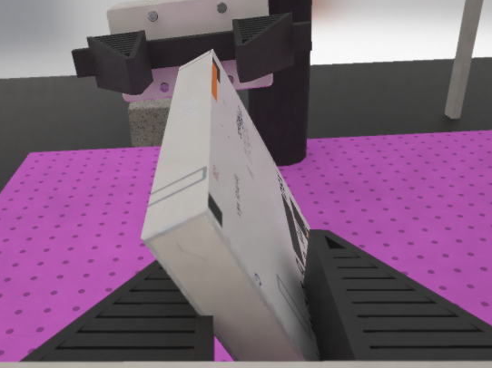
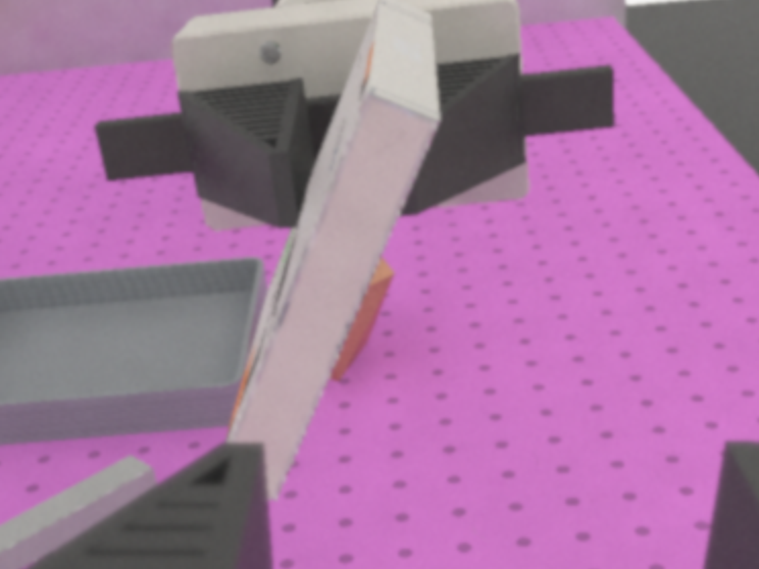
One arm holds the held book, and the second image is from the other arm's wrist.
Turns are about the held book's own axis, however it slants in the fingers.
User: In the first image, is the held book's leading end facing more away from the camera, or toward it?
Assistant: away
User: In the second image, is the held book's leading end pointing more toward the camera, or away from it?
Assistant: toward
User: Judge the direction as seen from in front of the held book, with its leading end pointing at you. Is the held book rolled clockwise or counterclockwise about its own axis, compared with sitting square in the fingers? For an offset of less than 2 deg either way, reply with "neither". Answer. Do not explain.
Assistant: clockwise
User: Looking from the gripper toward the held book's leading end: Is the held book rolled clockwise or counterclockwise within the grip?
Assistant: counterclockwise
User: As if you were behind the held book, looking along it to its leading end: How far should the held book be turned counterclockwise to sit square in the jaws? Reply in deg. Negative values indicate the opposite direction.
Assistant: -28.6
